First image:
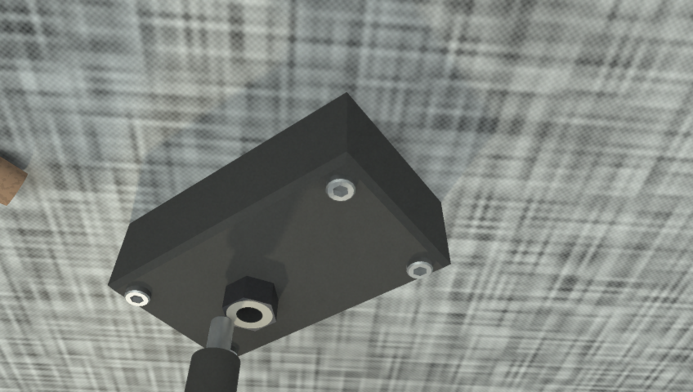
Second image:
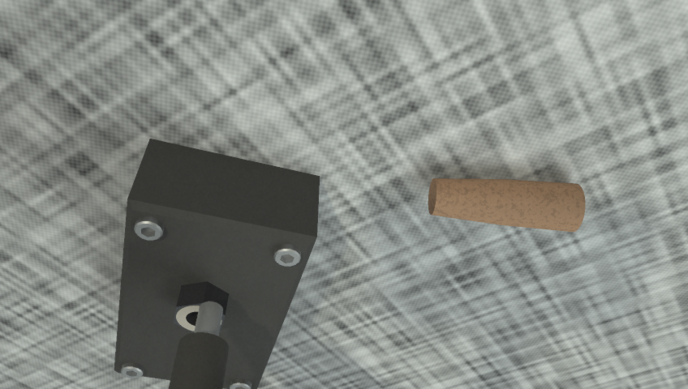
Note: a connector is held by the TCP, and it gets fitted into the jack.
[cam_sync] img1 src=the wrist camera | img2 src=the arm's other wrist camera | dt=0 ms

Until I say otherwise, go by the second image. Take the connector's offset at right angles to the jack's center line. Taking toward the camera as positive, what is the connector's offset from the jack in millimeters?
6 mm

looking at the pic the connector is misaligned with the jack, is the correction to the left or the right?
to the left

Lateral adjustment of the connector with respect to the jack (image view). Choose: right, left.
Left
